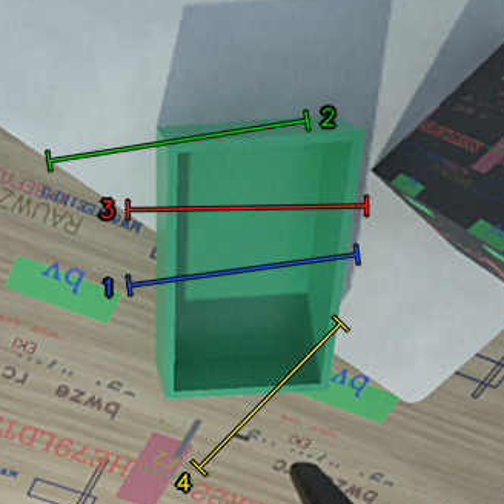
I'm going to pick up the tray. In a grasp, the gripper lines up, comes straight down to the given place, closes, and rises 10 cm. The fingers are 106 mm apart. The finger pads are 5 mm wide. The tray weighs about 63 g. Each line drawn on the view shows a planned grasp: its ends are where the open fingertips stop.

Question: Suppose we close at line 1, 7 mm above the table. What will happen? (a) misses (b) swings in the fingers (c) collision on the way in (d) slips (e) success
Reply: e
